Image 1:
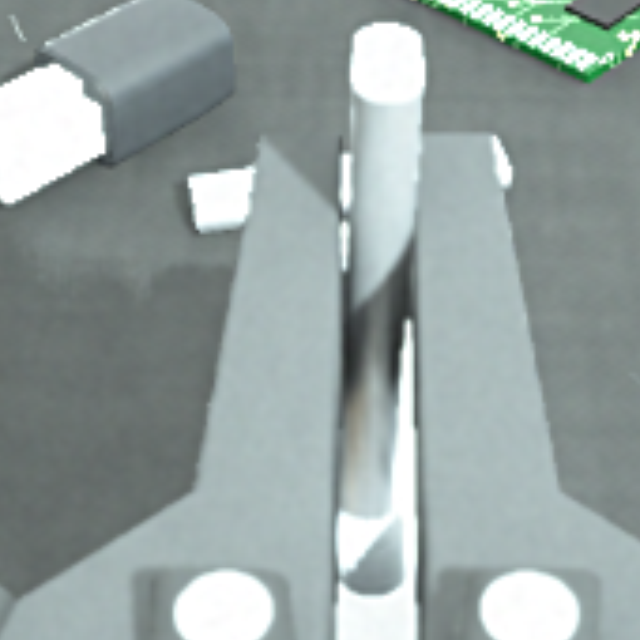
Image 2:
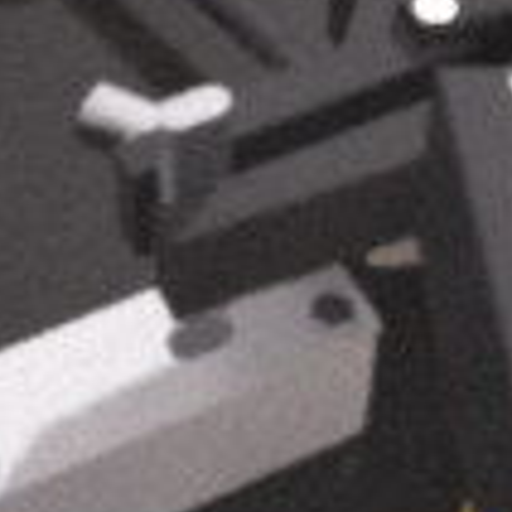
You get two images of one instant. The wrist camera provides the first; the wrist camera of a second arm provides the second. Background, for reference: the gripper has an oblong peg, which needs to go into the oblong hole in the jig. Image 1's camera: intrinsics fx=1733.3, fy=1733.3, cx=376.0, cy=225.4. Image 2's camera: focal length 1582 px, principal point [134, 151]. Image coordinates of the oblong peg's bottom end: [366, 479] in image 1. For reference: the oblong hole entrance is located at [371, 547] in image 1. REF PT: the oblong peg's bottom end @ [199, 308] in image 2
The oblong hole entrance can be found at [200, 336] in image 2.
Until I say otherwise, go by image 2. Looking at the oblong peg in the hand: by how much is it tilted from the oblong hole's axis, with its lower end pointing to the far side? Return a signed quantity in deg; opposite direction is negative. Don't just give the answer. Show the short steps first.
If it were straight, the oblong peg would be seen about 34° from end-on
It's seen about 35° from end-on
Its tail end leans 35 - 34 = 1° to the far side, so its lower end points to the near side
Answer: -1

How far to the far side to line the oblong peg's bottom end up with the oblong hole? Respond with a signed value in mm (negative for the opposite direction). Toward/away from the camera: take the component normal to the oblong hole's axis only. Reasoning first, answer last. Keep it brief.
Image 2: lower end at [199, 308], oblong hole at [200, 336]
Image 1: lower end at [366, 479], oblong hole at [371, 547]
Let g be the gap along the axis, d the offset away from image 2's camera, and s the offset to the right in image 2
s ≈ -0.1 mm
In image 2 it looks 3.6 mm out along the axis: 0.55 g + 0.84 d = 3.6
In image 1 it looks 5.1 mm out along the axis: 0.64 g - 0.33 d - 0.69 s = 5.1
Solving: g = 7.5 mm, d = -0.6 mm
Answer: +0.6
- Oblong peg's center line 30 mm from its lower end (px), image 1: [382, 166]
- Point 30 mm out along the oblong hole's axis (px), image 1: [376, 258]
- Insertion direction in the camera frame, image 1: [-0.01, 0.77, 0.64]
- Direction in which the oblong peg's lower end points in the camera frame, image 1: [-0.04, 0.77, 0.64]
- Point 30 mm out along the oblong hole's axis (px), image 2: [199, 197]
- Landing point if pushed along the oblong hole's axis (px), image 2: [199, 340]
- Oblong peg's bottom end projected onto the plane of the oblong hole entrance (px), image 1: [366, 544]

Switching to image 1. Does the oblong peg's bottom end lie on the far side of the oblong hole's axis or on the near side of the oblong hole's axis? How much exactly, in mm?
Far side, 0.3 mm
